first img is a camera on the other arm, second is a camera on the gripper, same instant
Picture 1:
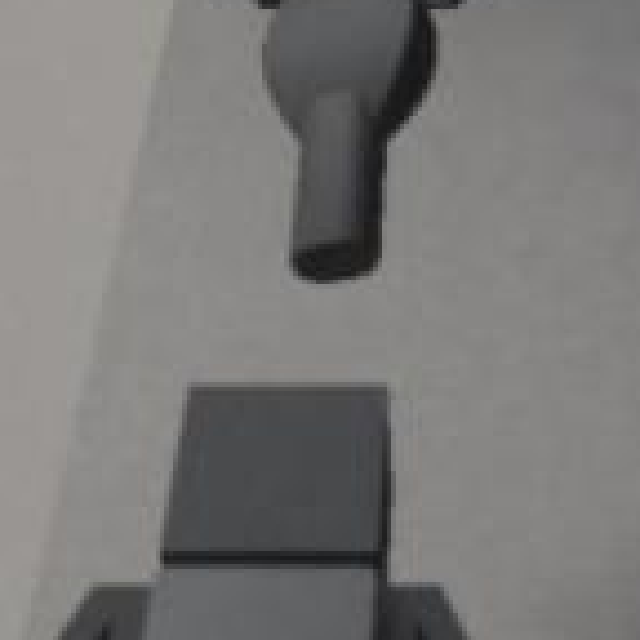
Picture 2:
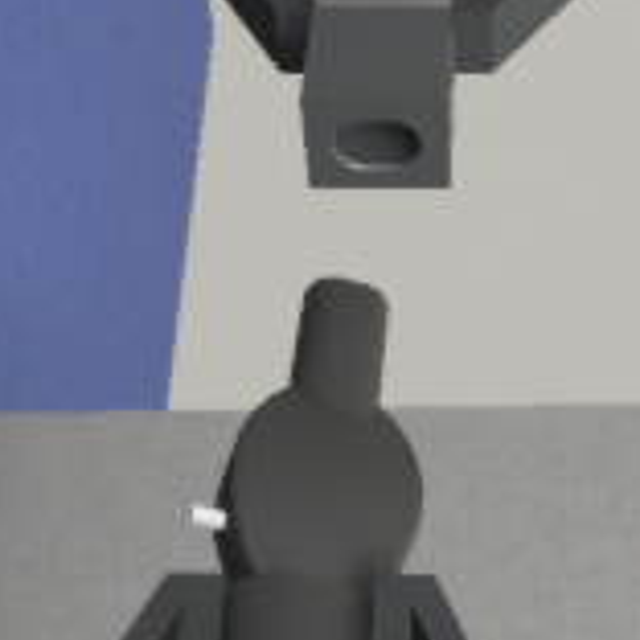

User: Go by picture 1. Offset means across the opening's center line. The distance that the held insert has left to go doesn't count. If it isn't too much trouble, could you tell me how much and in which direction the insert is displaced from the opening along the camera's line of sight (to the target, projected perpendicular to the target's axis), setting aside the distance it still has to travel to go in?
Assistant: 0.8 mm away from the camera
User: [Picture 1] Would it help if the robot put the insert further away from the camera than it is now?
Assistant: No
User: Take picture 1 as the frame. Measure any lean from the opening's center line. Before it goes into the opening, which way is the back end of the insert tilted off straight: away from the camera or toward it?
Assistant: The back end is tilted 9° toward the camera.
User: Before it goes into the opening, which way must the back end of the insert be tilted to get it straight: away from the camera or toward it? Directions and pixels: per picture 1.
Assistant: The back end must be tilted 9° away from the camera.
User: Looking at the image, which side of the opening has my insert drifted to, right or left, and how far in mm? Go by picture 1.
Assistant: Right, 1.7 mm
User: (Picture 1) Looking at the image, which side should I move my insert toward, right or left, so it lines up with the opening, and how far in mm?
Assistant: Left, 1.7 mm
